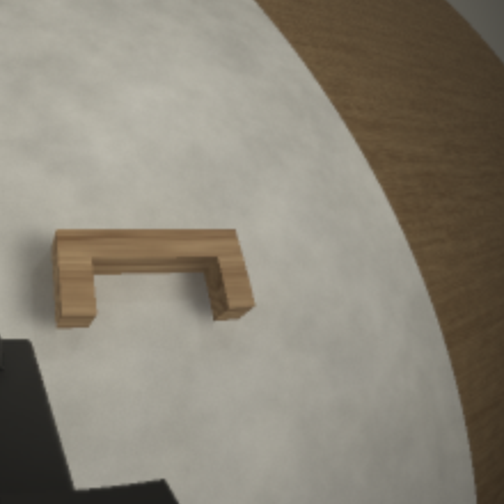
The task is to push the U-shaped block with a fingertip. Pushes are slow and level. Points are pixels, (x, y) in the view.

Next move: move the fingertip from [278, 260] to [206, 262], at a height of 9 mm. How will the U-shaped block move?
It slides along with almost no turn.
